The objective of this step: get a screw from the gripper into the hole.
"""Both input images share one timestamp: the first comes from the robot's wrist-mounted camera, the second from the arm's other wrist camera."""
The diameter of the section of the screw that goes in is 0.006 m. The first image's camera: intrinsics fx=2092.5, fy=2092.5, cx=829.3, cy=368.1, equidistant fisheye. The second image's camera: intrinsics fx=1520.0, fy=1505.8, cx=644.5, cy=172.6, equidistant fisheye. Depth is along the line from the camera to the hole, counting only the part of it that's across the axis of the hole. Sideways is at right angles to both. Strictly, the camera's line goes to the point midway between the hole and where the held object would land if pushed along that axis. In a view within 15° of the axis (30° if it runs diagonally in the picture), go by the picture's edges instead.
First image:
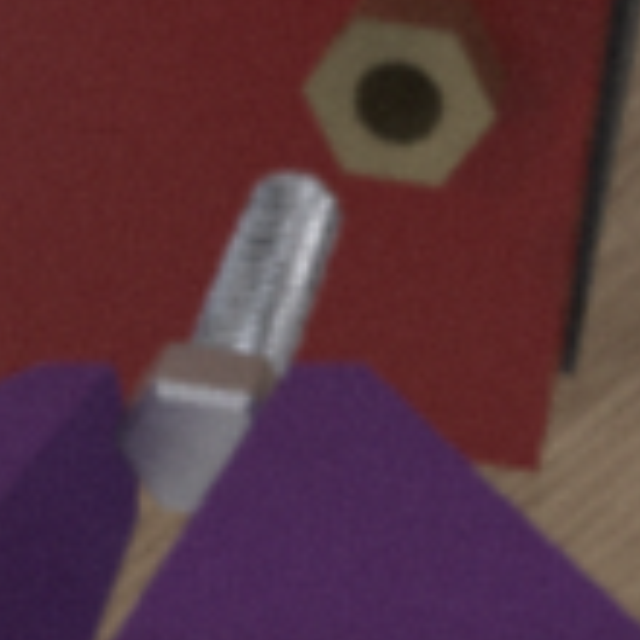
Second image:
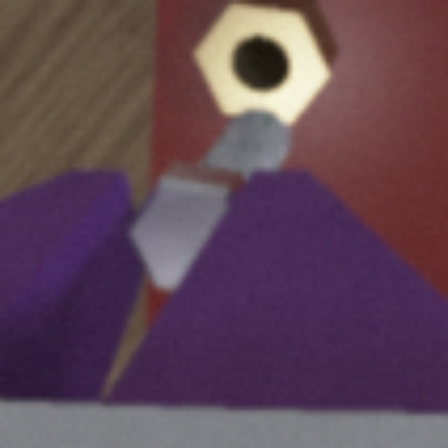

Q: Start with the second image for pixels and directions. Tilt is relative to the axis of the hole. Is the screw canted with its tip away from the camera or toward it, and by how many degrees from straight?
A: Tip away from the camera, 6°
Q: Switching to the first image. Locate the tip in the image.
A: (295, 209)
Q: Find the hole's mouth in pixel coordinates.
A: (398, 103)
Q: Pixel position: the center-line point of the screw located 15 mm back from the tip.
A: (240, 355)
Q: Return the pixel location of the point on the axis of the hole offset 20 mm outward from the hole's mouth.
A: (340, 241)
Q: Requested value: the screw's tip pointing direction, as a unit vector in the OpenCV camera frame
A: [0.02, -0.62, 0.78]
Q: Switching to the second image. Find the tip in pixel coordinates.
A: (260, 136)
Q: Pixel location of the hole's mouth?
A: (260, 64)
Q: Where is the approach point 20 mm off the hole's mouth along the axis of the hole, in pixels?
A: (210, 151)
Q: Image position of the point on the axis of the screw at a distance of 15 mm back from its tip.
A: (219, 197)
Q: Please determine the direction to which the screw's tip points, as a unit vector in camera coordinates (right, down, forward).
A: [-0.02, -0.35, 0.94]
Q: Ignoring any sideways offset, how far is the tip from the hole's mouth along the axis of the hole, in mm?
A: 16.2 mm
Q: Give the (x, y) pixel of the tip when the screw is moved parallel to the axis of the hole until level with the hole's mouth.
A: (296, 66)
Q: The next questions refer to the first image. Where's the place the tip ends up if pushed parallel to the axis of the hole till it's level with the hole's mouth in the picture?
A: (346, 101)
